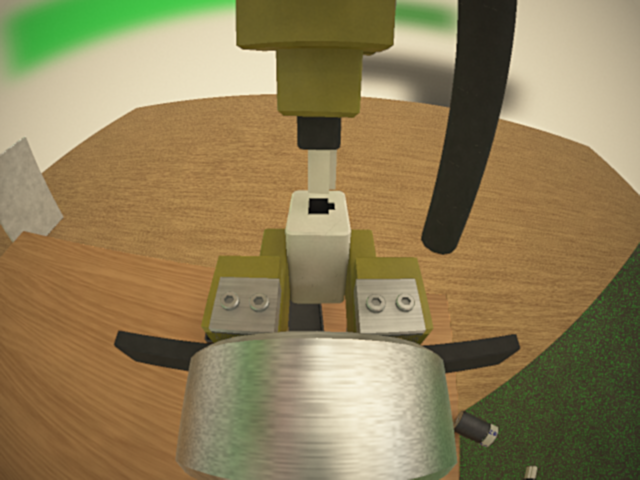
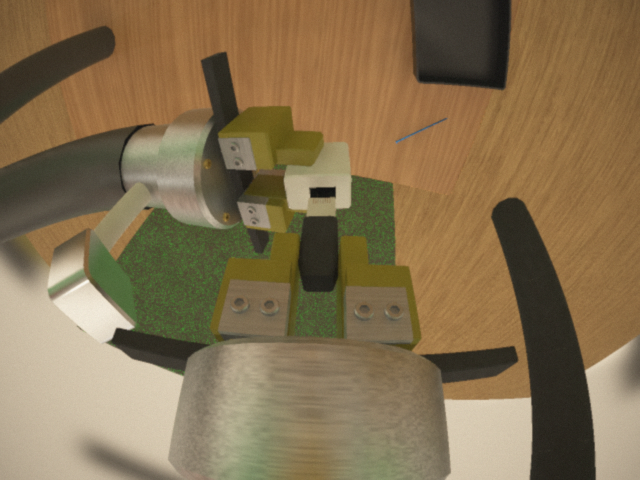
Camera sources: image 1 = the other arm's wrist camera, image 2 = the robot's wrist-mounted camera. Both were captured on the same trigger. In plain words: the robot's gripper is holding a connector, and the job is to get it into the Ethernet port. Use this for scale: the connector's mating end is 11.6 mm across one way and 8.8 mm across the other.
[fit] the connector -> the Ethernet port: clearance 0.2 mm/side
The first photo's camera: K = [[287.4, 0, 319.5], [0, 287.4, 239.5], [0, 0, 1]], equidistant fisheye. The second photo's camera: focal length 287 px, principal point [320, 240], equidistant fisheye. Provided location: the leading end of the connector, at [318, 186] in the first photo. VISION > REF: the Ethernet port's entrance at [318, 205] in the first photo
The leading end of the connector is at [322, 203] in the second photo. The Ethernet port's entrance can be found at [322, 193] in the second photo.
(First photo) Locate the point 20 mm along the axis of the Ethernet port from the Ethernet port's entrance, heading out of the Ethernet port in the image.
[319, 150]
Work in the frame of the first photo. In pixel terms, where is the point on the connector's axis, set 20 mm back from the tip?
[319, 128]
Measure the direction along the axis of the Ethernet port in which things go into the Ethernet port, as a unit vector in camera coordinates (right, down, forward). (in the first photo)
[-0.01, 0.82, 0.58]
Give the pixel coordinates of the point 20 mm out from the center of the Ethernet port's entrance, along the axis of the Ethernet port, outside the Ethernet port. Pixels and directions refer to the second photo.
[321, 223]
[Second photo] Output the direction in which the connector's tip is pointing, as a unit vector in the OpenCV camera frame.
[0.04, -0.73, 0.69]
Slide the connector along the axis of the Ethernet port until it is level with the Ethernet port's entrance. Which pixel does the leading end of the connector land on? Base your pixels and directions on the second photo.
[322, 193]
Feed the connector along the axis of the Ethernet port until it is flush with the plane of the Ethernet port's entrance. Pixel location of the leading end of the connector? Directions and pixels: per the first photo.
[318, 205]
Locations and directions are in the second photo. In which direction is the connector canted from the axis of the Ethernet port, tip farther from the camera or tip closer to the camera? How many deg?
0°
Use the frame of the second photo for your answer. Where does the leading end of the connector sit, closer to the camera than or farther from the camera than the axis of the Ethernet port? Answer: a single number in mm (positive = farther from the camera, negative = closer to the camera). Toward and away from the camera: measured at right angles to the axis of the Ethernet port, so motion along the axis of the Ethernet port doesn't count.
0
